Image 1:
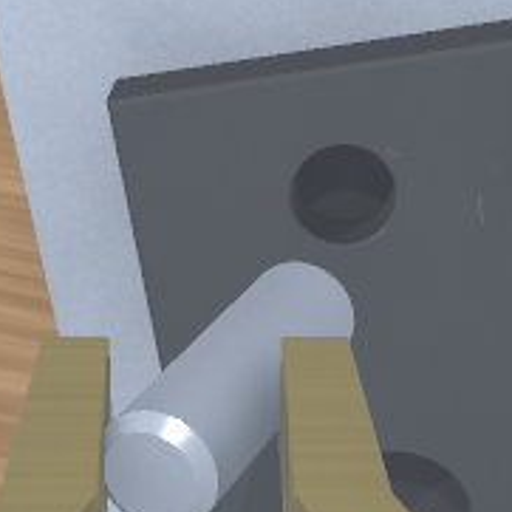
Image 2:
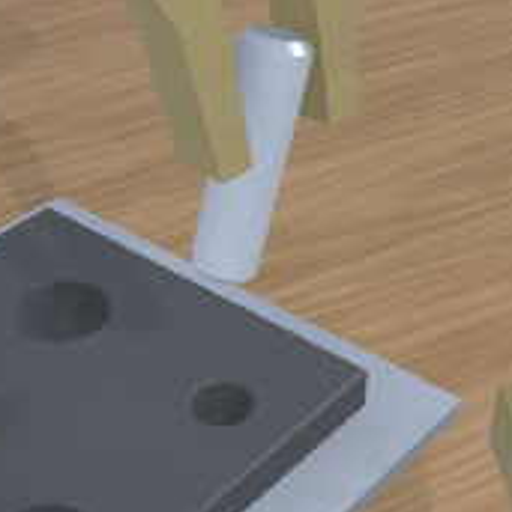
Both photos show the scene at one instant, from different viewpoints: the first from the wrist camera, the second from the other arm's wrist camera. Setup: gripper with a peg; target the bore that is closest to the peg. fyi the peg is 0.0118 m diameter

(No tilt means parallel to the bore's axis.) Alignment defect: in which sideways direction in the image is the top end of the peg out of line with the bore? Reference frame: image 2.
Right

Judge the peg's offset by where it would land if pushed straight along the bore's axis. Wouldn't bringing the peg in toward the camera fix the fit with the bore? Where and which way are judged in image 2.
Yes

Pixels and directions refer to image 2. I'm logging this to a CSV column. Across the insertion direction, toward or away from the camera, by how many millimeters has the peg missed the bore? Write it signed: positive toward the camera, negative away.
-5

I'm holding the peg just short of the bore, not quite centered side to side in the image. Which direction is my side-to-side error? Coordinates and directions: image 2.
Rightward.

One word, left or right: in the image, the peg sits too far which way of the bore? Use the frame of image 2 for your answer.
right

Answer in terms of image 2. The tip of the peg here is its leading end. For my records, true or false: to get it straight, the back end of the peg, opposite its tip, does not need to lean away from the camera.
True

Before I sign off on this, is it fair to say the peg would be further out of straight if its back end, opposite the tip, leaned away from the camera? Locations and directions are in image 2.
Yes

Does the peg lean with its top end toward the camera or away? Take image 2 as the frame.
away
